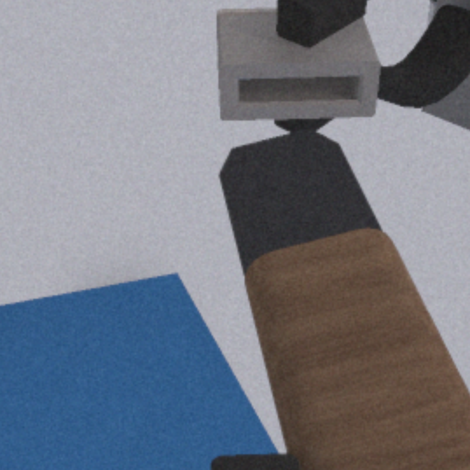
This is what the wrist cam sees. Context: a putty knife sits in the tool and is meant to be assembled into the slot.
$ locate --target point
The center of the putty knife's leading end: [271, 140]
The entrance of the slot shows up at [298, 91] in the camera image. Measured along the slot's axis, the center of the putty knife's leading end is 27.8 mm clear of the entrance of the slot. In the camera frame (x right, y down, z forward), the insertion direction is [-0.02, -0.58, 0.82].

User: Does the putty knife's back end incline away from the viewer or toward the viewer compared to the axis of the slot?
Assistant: toward

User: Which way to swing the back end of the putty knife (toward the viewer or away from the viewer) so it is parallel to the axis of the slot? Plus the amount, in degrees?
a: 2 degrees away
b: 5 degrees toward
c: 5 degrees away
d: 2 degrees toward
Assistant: a

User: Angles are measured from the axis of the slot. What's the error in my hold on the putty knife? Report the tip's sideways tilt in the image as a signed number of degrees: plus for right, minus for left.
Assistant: -7°

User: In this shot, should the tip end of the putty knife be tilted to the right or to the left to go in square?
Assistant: It should be tilted to the right.

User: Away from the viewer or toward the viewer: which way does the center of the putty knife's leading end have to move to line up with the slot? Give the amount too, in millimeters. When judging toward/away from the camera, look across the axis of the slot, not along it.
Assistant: away, 7.8 mm

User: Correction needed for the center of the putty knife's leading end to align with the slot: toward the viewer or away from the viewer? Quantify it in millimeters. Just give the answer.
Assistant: away, 7.8 mm

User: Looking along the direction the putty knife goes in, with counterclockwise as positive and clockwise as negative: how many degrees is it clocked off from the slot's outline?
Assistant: 11°

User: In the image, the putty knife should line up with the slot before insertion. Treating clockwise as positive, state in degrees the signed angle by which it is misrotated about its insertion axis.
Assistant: -11°

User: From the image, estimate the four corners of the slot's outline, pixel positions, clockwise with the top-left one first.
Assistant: [238, 81], [360, 78], [357, 101], [238, 104]

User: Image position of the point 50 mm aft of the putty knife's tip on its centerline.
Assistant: [342, 332]

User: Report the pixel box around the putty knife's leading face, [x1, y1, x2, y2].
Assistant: [231, 127, 310, 152]

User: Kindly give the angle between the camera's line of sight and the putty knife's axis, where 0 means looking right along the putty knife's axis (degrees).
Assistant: 34 degrees

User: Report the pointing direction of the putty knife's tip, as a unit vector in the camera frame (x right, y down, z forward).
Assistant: [-0.13, -0.53, 0.84]

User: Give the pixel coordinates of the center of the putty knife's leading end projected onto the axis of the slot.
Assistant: [314, 167]

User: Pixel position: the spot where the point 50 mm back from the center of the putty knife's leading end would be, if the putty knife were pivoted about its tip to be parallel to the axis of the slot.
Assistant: [299, 347]
